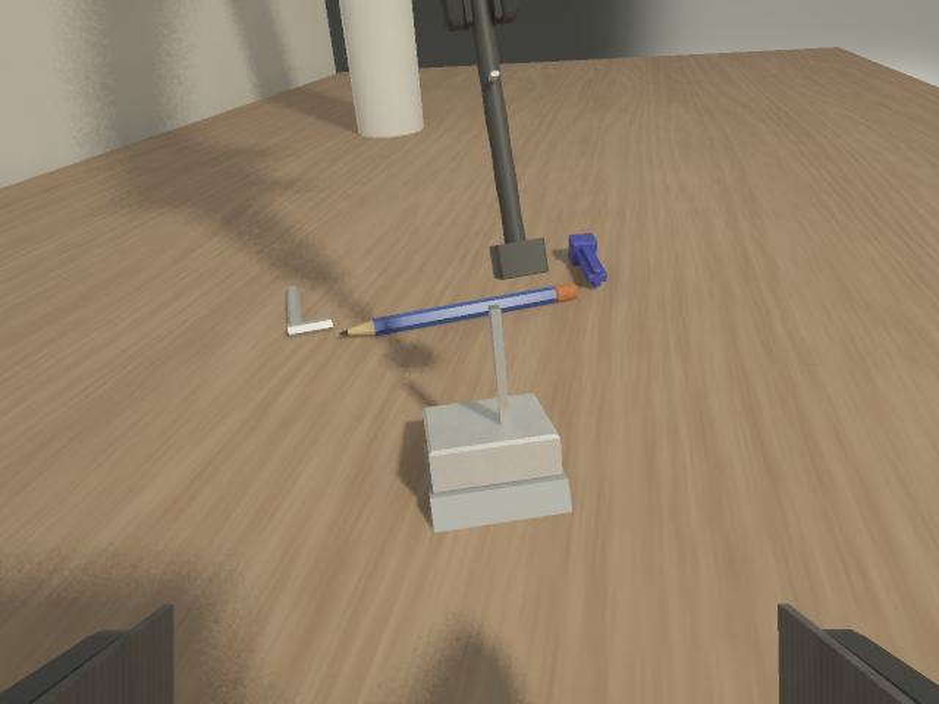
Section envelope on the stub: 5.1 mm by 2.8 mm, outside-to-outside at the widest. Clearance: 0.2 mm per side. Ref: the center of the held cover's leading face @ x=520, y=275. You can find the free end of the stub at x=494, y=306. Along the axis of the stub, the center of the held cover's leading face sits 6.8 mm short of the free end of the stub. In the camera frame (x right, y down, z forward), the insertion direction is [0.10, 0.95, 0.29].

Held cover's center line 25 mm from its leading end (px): x=506, y=183
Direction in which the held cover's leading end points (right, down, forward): [0.17, 0.97, 0.16]
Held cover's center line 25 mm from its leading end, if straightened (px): x=513, y=182
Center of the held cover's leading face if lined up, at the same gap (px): x=491, y=282
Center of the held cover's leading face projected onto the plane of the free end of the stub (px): x=522, y=299
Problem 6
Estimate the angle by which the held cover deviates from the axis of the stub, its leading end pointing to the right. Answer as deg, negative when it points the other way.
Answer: 4
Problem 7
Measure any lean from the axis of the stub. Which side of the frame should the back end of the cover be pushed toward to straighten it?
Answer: Right
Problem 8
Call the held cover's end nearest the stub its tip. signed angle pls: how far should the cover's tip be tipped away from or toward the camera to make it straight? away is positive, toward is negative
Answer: +8°
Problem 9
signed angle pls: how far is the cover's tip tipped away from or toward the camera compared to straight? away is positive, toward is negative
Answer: -8°
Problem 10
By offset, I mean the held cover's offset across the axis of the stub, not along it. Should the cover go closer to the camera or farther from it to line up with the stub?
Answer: Closer
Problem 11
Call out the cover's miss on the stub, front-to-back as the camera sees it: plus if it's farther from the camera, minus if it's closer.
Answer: +6 mm
